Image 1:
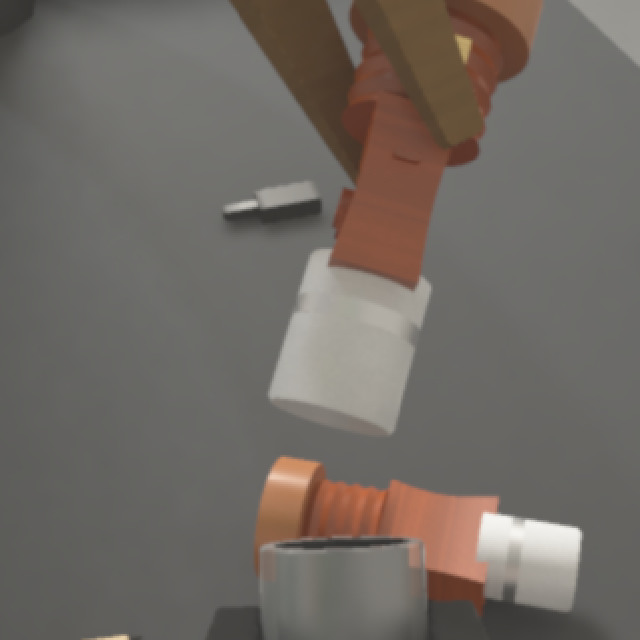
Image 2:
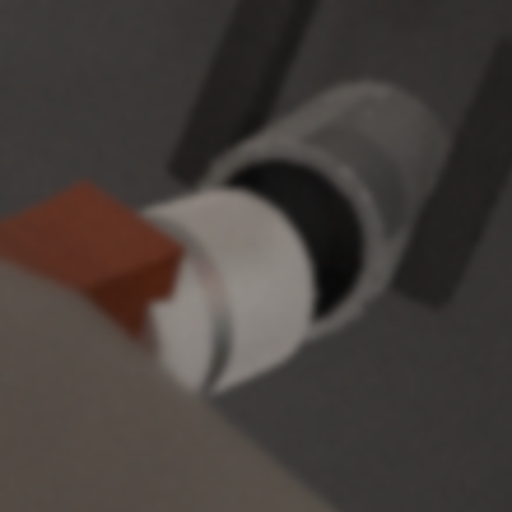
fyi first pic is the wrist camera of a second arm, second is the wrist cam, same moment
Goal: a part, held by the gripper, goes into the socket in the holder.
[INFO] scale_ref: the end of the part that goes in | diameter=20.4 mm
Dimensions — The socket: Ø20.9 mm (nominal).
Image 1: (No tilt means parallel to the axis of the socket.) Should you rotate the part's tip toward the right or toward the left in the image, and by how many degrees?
Toward the right, 17.8°
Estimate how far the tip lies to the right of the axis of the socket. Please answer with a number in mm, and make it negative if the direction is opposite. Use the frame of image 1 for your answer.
-1.3
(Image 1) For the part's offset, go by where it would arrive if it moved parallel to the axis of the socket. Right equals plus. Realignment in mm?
1.3 mm
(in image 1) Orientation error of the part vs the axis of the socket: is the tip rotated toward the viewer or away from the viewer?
toward
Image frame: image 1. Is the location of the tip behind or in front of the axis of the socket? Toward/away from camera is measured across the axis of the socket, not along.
in front
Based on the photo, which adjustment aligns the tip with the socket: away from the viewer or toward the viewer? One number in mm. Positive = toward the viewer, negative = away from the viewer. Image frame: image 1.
-2.6
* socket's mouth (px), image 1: (342, 543)
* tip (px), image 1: (329, 417)
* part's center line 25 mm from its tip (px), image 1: (371, 270)
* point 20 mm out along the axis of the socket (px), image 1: (337, 414)
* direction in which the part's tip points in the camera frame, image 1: [-0.27, 0.93, -0.24]
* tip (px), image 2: (242, 278)
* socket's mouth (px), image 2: (281, 243)
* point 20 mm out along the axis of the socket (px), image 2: (222, 294)
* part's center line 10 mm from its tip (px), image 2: (181, 300)
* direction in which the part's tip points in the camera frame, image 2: [0.71, -0.12, 0.70]
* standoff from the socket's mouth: 19.5 mm
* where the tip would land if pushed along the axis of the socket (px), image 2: (298, 230)
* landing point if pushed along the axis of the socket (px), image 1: (333, 545)
